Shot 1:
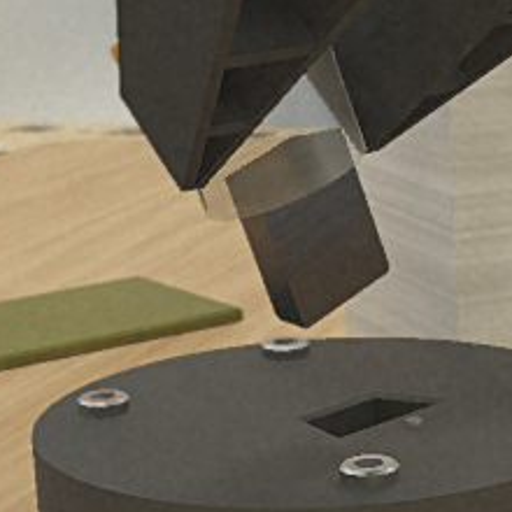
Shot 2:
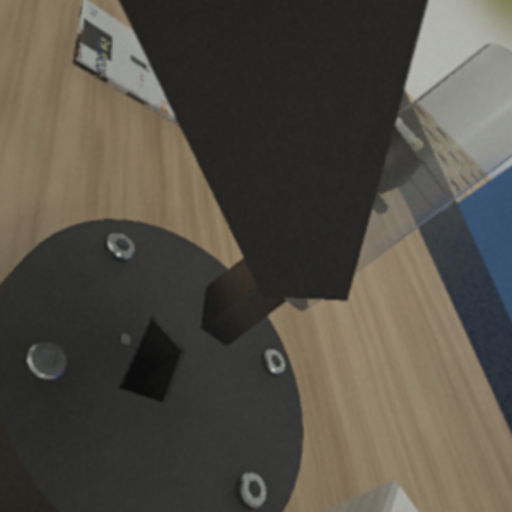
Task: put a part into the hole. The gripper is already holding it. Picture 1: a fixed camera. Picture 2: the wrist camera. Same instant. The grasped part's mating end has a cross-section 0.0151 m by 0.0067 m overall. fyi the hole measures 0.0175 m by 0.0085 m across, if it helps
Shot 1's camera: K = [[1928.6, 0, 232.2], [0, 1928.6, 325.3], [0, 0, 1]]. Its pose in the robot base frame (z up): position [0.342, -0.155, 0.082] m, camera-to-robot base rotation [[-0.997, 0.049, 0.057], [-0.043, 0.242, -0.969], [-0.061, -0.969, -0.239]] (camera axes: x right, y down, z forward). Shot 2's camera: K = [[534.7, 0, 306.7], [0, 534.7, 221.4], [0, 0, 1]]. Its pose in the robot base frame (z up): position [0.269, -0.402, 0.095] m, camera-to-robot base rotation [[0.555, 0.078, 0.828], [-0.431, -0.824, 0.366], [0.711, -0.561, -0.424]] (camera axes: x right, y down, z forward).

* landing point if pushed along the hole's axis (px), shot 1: [335, 416]
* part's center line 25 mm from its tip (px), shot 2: [320, 236]
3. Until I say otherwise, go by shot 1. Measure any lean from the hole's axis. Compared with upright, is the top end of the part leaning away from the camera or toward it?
toward
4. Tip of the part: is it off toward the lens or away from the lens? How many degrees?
Away from the lens, 7°
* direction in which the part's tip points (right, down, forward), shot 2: [-0.78, 0.61, 0.13]
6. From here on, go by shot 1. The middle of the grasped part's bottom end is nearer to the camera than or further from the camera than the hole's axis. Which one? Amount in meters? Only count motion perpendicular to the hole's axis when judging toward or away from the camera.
0.0013 m nearer
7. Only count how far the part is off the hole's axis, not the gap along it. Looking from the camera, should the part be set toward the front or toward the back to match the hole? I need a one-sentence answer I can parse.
It should be set toward the back.
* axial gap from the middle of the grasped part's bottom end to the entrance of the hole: 0.0141 m
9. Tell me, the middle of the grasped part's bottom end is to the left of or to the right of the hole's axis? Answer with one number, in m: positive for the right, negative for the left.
-0.0035
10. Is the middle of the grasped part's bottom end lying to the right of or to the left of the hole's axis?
left
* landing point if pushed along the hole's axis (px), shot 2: [169, 353]
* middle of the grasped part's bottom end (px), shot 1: [329, 299]
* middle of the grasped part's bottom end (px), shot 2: [214, 318]
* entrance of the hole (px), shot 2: [157, 362]
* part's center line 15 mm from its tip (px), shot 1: [287, 182]
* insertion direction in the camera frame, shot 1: [0.06, 0.97, 0.24]
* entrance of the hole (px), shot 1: [365, 411]
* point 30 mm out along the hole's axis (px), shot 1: [353, 160]
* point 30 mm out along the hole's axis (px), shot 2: [264, 280]
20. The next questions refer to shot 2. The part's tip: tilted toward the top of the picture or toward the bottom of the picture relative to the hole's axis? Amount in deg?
0°
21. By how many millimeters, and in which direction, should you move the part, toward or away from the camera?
3.8 mm toward the camera
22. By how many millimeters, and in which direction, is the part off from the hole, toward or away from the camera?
3.8 mm away from the camera
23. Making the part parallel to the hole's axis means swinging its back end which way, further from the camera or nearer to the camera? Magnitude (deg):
17° nearer
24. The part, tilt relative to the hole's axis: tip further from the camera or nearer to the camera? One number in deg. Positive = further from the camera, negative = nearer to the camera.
-17
